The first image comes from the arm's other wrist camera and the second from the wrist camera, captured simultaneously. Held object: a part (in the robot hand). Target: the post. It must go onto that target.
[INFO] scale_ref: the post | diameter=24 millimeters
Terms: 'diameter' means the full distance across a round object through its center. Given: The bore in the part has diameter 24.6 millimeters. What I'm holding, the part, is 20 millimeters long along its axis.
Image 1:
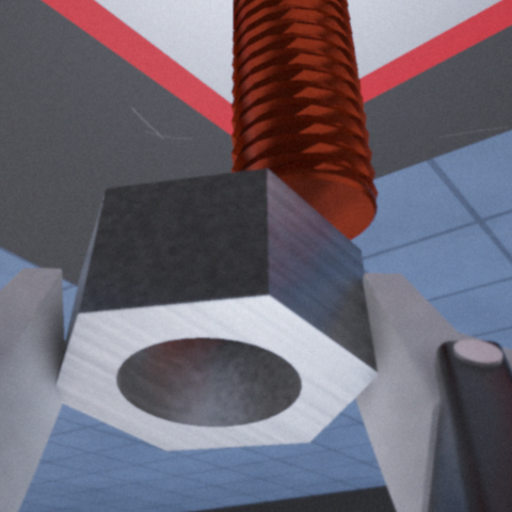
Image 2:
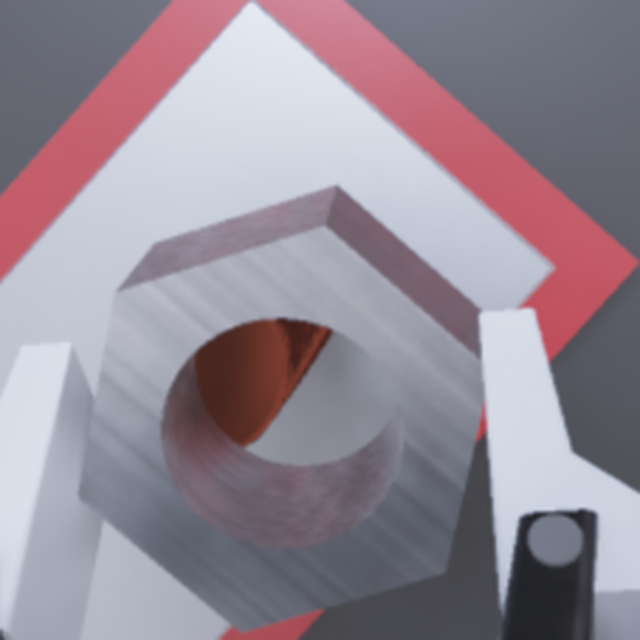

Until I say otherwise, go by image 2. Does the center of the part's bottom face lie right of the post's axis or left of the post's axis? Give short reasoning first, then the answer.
Leading end at [300, 365], post at [194, 368]
Gap along the axis ≈ 8.0 mm
Pushed straight on, it lands at [308, 353]
Its miss has a component of 114.2 px right
Scale that way ≈ 8.08 px/mm
Offset = 114.2 / 8.08 = 14.1 mm
So: right

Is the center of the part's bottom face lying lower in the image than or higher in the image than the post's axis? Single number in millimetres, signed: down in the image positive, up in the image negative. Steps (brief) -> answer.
Leading end at [300, 365], post at [194, 368]
Gap along the axis ≈ 8.0 mm
Pushed straight on, it lands at [308, 353]
Its miss has a component of 16.5 px up in the image
Scale that way ≈ 8.13 px/mm
Offset = 16.5 / 8.13 = 2.0 mm
So: -2.0

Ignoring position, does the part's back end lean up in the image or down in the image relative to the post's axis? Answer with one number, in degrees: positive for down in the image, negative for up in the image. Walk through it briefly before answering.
Leading end at [300, 365]
20 mm back along its center line: [282, 433]
If it were straight, that would be at [273, 403]
The difference has a component of 30.5 px down in the image
At about 9.85 px/mm, that's 30.5 / 9.85 = 3.1 mm
Its back end leans asin(3.1 / 20) = 9° that way, so its leading end points up in the image
So: 9

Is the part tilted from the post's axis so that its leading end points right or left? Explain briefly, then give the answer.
Leading end at [300, 365]
20 mm back along its center line: [282, 433]
If it were straight, that would be at [273, 403]
The difference has a component of 8.3 px right
At about 9.8 px/mm, that's 8.3 / 9.8 = 0.8 mm
Its back end leans asin(0.8 / 20) = 2° that way, so its leading end points left
So: left

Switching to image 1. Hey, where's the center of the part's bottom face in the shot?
[215, 263]

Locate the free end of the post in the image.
[305, 218]

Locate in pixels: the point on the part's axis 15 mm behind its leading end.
[211, 350]

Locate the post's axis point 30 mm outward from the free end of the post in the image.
[319, 407]

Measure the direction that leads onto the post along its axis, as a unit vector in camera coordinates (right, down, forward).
[0.00, -0.82, 0.58]

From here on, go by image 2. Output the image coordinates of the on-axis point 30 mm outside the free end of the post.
[130, 425]

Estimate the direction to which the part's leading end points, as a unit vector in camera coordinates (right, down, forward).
[0.02, -0.15, 0.99]

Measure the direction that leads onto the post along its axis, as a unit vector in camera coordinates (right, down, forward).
[0.07, 0.01, 1.00]

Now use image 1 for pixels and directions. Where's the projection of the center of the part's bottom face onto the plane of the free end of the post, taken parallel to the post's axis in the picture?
[216, 219]

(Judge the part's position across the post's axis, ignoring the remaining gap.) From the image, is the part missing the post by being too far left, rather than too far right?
Yes

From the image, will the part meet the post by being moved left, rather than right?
No
